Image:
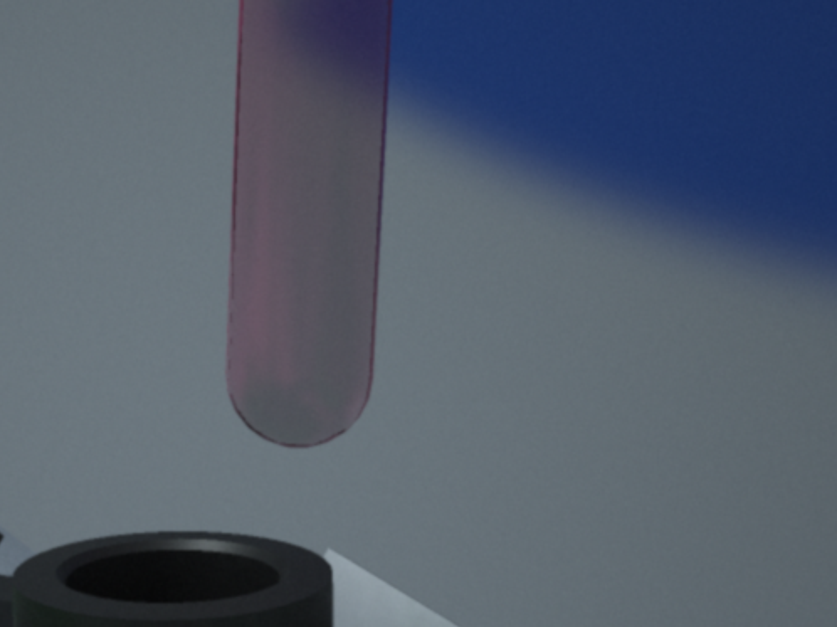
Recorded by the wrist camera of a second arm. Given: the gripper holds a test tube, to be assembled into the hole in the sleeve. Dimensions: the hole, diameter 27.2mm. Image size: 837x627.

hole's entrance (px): (172, 566)
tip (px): (295, 446)
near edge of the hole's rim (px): (161, 599)
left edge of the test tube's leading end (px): (280, 445)
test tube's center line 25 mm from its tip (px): (302, 291)
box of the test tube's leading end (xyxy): [280, 444, 309, 448]
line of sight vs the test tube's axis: 82°
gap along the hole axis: 11.9 mm
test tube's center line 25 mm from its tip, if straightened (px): (293, 292)
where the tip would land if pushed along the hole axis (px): (296, 518)
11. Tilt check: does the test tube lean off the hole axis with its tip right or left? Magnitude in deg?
3° left
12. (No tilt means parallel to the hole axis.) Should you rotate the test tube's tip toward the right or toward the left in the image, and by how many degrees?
Toward the right, 3°
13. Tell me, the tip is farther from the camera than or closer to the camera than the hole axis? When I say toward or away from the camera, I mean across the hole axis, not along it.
farther
